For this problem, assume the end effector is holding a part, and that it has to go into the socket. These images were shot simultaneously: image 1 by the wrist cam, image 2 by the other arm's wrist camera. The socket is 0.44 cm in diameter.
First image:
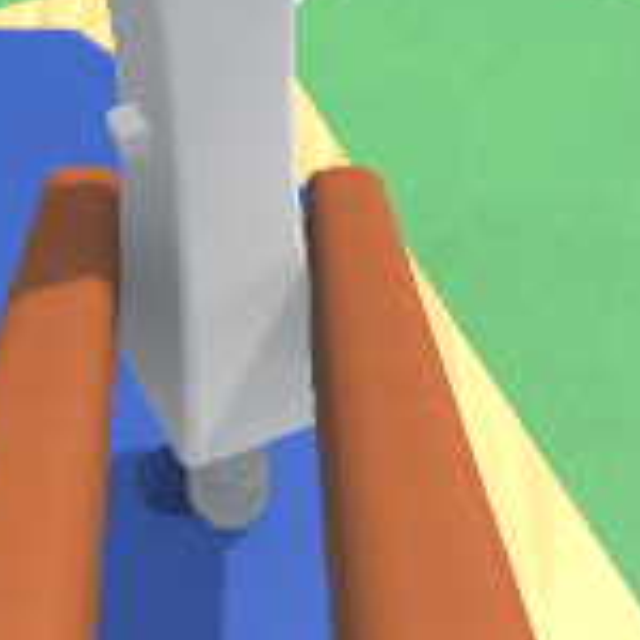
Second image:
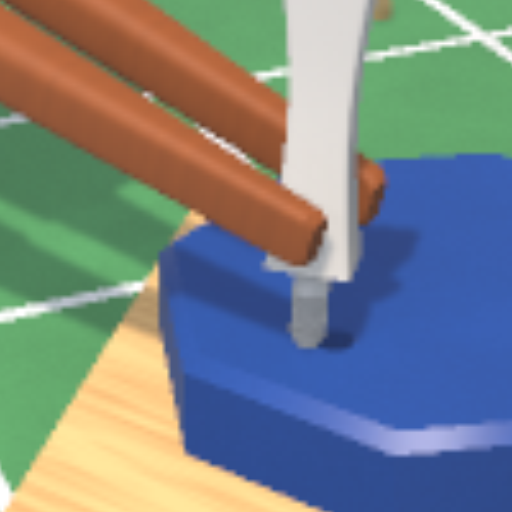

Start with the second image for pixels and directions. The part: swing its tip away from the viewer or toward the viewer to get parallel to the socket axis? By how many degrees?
1° away
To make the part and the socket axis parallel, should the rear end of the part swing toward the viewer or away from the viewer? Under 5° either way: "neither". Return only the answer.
neither
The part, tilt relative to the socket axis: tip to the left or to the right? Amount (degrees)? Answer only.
3° left
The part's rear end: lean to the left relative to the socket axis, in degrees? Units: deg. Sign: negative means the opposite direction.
-3
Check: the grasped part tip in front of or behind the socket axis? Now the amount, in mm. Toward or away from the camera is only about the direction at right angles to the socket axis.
1.0 mm in front
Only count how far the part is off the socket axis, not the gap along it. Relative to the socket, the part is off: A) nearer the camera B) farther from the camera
A
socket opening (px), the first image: (178, 479)
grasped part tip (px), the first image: (230, 509)
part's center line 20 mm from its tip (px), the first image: (210, 212)
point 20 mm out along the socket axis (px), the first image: (173, 194)
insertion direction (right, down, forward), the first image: [0.00, 0.74, 0.67]
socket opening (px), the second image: (334, 340)
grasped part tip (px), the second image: (307, 343)
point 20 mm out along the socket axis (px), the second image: (337, 174)
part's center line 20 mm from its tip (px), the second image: (319, 175)
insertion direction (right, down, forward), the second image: [-0.02, 0.92, 0.39]
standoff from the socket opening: 0.2 mm
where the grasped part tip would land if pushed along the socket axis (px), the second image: (307, 344)
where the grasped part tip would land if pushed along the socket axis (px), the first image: (230, 512)
